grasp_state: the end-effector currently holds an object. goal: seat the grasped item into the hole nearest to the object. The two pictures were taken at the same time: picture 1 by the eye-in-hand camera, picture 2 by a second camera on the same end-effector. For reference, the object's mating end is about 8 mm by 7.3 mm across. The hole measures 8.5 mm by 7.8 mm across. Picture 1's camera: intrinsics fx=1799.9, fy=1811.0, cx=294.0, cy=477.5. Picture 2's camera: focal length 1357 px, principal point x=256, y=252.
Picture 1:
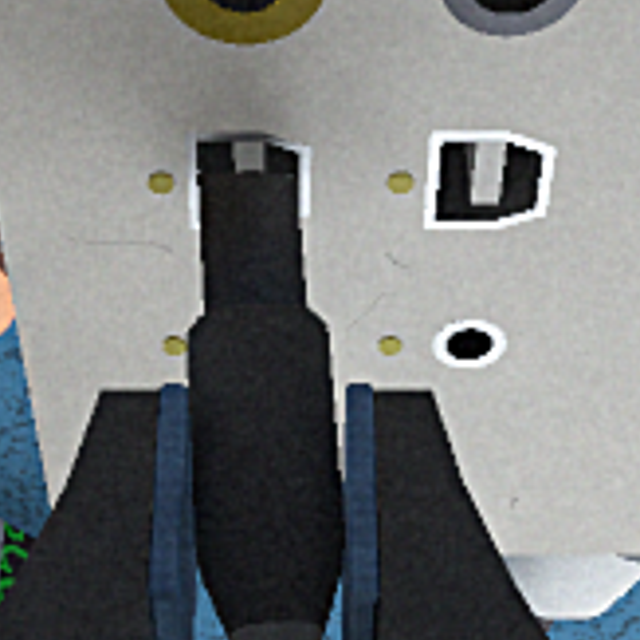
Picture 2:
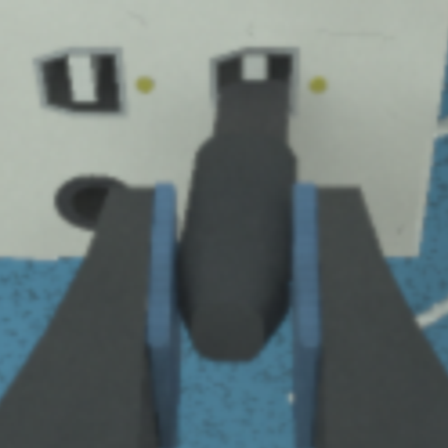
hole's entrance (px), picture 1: x=249, y=181
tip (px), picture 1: x=247, y=199
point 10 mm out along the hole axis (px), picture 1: x=247, y=279
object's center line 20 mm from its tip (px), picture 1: x=263, y=442
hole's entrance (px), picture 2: x=254, y=83
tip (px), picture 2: x=254, y=111
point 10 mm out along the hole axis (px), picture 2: x=254, y=152
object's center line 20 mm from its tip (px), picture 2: x=240, y=228
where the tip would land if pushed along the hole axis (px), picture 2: x=254, y=91
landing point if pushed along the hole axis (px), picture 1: x=248, y=170
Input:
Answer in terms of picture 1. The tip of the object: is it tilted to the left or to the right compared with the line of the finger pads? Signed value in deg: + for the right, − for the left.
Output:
-4
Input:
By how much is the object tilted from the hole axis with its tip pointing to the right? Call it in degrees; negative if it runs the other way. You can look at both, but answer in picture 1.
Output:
-4
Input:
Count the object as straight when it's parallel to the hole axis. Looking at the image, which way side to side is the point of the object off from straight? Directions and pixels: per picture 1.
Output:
Left
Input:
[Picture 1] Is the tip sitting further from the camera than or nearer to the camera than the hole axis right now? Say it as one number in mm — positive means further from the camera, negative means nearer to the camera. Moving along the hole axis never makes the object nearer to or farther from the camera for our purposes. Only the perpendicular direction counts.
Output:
-1.1
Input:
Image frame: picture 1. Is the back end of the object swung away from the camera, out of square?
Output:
Yes
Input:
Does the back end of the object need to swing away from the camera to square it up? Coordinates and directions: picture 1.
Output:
No
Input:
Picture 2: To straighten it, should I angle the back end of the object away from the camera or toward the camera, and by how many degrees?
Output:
Away from the camera, 11 degrees
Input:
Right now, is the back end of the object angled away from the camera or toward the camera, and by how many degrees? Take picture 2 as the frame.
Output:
Toward the camera, 11 degrees
